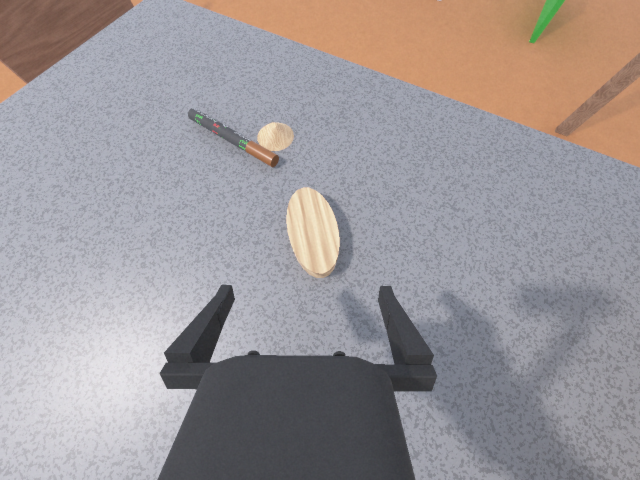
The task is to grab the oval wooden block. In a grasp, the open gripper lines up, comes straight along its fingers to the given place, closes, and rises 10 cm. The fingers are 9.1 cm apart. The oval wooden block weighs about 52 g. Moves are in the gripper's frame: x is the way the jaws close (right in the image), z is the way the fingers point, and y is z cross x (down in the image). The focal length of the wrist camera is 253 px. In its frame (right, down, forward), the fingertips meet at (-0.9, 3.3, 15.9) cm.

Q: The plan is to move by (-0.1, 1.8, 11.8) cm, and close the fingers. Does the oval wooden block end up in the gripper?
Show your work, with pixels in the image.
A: Open fingertips: (270, 232) and (354, 233)
Their height above the table: 1.3 cm
Way in: clear.
The fingers overlap it by 1.8 cm from their tips.
Width at the pads: 5.3 cm
Once gripped, the pads press on it about 5° from head-on.
Weight: about 52 g
Center of mass: (312, 231)
The pads can hold that.
Answer: Yes.

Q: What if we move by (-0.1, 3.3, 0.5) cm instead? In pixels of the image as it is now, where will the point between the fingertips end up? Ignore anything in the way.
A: (306, 324)

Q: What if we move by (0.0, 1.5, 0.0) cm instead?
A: (306, 310)

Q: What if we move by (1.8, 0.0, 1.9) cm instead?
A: (333, 275)

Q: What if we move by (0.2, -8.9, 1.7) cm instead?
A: (307, 137)
